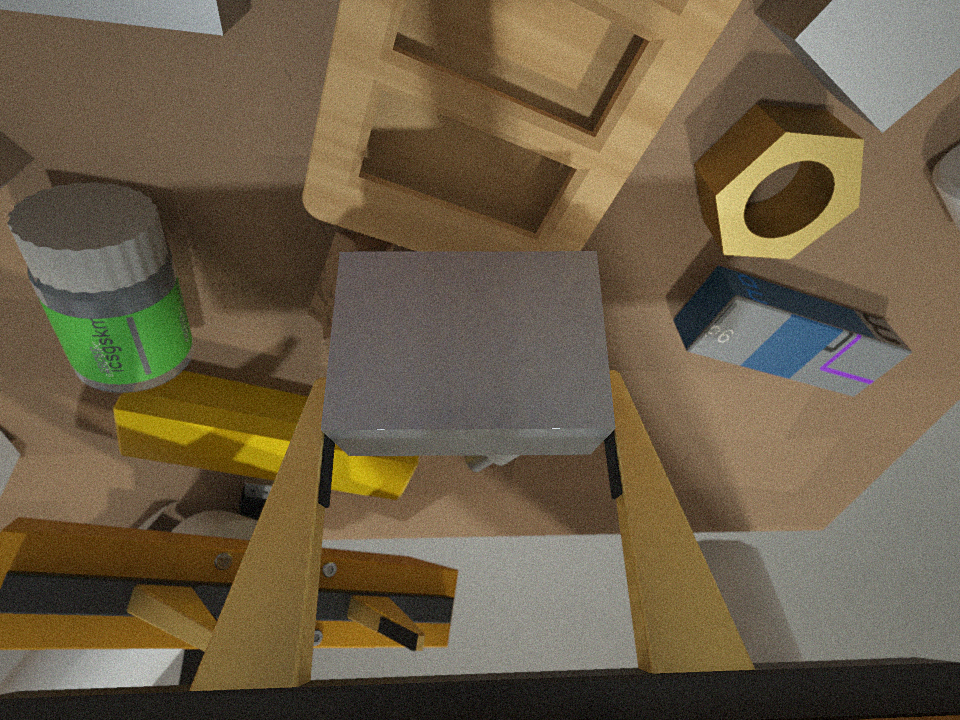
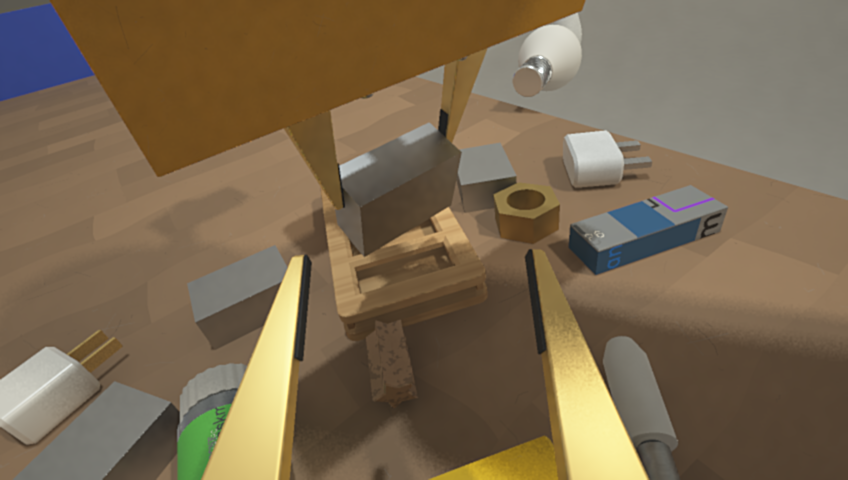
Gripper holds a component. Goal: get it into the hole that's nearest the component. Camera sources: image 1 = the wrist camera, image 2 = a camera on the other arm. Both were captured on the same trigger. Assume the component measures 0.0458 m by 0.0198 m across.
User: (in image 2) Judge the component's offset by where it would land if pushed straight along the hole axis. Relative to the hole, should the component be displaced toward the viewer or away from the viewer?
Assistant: Away from the viewer
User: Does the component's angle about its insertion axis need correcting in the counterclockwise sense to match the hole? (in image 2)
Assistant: No.
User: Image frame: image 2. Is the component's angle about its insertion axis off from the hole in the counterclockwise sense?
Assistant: Yes.
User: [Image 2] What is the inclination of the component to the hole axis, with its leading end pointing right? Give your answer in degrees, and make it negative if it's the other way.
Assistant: -8.7
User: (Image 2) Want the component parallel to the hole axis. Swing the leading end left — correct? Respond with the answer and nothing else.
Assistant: No
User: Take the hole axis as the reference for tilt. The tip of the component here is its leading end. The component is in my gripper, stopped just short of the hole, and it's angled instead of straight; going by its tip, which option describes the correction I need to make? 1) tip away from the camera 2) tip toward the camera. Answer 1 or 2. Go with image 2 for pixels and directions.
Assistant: 2
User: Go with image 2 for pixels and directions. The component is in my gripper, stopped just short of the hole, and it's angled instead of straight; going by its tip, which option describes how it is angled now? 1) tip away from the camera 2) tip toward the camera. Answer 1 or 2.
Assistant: 1
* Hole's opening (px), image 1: (468, 177)
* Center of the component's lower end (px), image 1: (469, 279)
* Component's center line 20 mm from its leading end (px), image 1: (469, 376)
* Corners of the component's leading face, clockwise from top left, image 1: (339, 251), (596, 251), (577, 303), (362, 304)
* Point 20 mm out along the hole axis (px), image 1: (469, 223)
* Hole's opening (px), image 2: (403, 263)
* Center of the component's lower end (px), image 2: (396, 214)
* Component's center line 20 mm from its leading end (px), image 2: (396, 183)
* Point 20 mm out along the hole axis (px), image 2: (394, 230)
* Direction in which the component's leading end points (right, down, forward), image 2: [-0.08, 0.55, 0.83]
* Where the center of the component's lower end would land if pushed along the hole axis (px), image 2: (408, 269)
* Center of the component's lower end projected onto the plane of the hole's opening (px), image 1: (466, 199)
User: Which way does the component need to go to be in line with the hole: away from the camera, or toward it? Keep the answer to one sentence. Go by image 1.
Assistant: It needs to go toward the camera.
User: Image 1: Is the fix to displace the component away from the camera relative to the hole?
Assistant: No
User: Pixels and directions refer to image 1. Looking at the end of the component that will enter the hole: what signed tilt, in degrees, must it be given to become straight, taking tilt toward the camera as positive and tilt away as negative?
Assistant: -22.4°
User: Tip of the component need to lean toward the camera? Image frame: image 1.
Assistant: No
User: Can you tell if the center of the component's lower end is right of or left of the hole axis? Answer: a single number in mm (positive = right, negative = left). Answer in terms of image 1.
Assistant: -0.5
